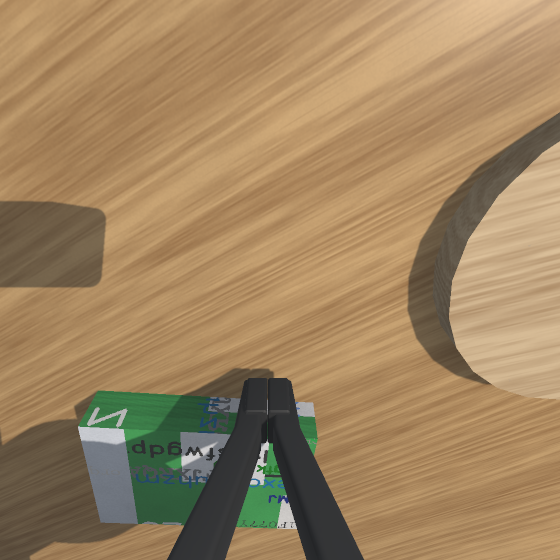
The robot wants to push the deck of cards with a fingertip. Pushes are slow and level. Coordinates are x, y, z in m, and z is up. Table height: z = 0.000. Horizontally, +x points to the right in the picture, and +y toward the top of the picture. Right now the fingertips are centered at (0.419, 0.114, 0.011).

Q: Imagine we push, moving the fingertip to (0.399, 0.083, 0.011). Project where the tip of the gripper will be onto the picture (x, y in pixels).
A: (221, 446)

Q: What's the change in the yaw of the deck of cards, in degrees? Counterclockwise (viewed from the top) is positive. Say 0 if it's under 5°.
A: 0

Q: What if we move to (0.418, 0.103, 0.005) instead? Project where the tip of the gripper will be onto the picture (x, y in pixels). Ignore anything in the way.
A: (263, 401)
